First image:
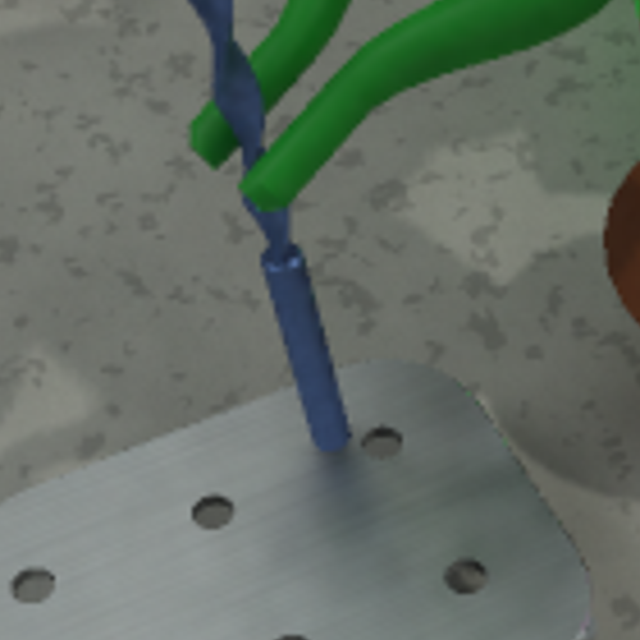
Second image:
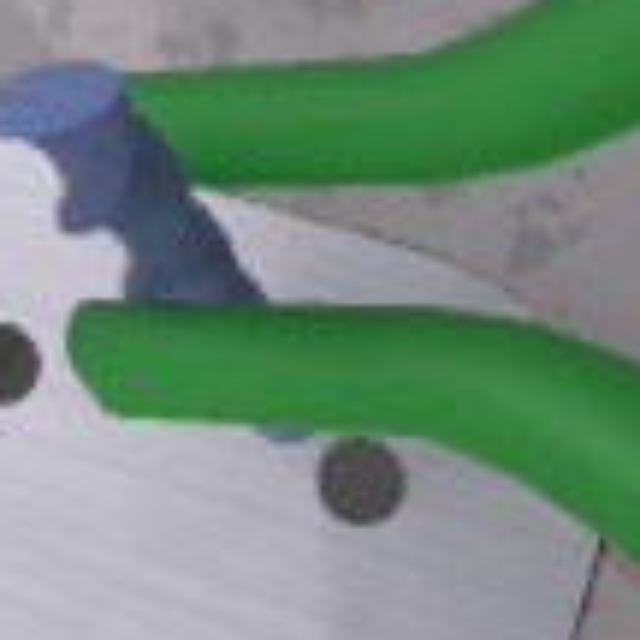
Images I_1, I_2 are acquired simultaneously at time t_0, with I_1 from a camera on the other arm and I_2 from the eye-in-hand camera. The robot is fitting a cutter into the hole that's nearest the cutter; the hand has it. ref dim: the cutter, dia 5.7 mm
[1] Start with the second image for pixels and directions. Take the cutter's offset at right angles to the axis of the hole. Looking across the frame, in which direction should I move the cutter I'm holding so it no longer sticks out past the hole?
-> To the right.
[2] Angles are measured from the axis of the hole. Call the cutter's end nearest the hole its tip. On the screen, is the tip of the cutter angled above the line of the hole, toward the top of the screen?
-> No
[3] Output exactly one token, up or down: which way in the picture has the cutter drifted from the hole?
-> up
